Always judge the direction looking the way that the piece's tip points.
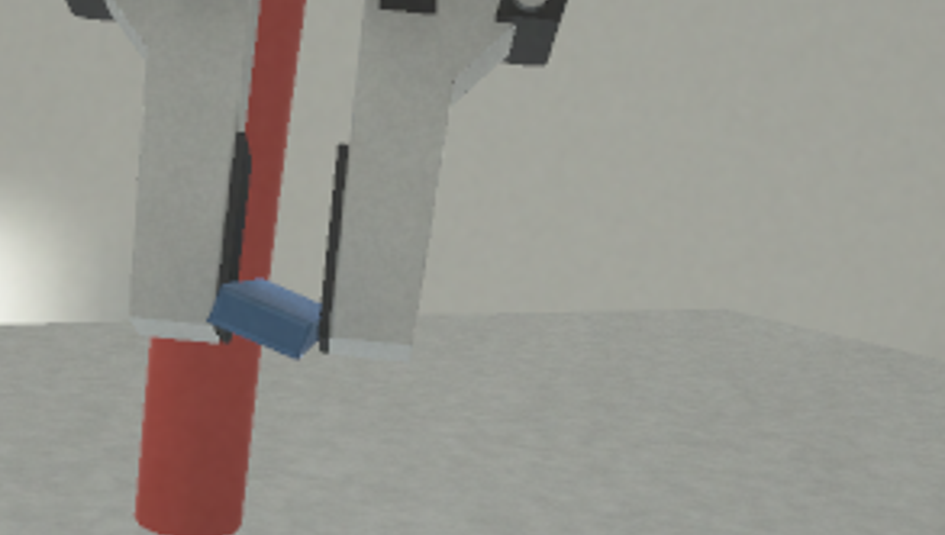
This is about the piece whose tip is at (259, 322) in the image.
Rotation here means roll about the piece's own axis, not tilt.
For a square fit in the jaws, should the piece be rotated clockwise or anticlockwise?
Clockwise
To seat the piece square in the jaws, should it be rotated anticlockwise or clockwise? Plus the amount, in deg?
Clockwise, 18°
